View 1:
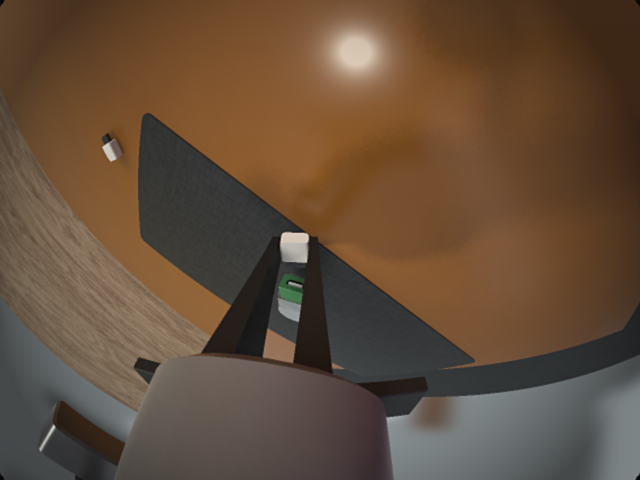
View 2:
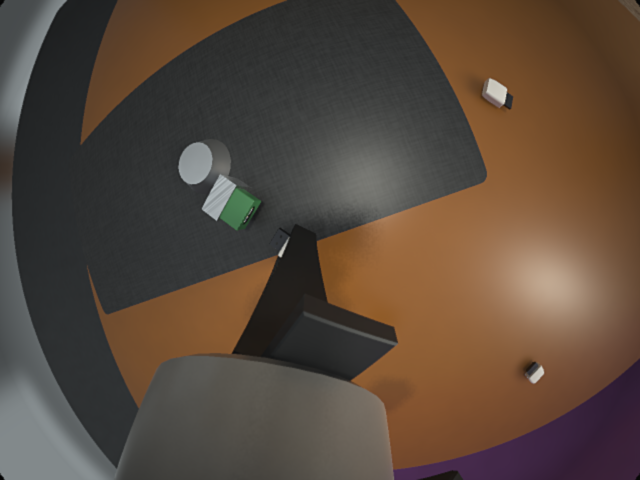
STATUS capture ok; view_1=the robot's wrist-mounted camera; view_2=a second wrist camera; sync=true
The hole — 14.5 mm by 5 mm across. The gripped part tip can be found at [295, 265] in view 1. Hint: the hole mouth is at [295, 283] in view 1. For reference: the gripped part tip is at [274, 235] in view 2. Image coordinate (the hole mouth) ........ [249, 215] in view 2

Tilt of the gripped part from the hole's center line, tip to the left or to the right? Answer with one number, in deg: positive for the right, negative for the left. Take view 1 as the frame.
-3
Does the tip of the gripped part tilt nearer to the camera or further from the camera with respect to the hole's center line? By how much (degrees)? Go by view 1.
Nearer, 3°
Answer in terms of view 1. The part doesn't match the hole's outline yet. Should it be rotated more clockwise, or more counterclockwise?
It should be rotated more clockwise.
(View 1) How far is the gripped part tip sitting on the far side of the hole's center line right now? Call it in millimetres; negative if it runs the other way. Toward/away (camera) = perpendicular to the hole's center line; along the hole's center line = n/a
1
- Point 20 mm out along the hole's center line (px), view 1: [293, 268]
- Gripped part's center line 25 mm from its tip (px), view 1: [294, 239]
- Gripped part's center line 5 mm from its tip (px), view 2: [281, 239]
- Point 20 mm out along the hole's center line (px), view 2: [272, 232]
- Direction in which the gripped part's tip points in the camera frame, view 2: [-0.82, -0.57, -0.05]
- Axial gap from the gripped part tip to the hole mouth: 22 mm
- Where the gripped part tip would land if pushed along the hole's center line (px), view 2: [249, 217]
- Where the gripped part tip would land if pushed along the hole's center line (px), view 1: [297, 282]
